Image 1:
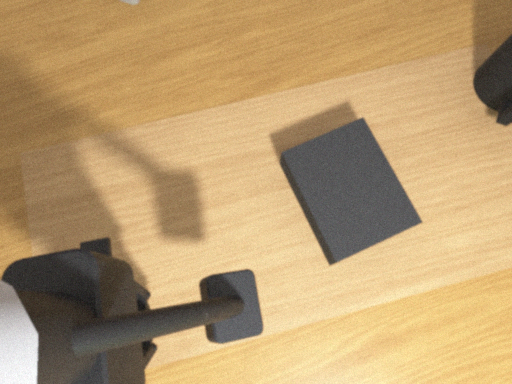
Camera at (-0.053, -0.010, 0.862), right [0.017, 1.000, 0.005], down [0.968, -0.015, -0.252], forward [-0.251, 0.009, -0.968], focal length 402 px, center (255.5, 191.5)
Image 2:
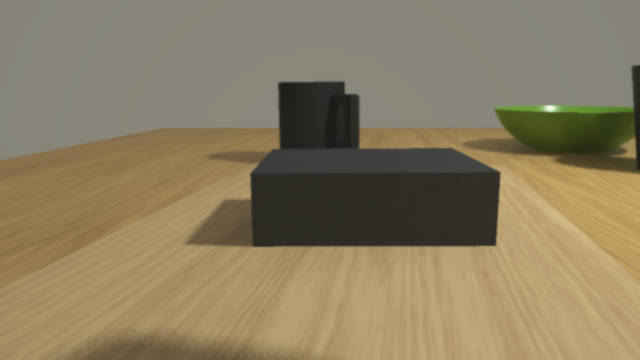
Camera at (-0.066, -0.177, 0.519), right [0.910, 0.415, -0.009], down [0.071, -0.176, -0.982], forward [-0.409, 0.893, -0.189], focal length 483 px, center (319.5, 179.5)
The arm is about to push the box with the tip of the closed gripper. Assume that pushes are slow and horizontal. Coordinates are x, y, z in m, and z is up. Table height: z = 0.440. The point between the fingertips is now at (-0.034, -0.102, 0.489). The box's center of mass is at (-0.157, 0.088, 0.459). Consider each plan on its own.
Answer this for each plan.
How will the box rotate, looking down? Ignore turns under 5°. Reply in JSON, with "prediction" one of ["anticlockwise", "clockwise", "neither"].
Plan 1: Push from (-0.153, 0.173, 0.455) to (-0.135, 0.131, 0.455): {"prediction": "clockwise"}
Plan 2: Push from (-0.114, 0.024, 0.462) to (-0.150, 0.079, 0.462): {"prediction": "neither"}
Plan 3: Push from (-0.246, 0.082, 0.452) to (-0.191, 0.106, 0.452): {"prediction": "clockwise"}
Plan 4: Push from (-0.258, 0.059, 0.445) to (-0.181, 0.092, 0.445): {"prediction": "clockwise"}
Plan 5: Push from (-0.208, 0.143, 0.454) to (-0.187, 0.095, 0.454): {"prediction": "anticlockwise"}
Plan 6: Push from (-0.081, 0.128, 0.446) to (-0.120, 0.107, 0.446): {"prediction": "neither"}
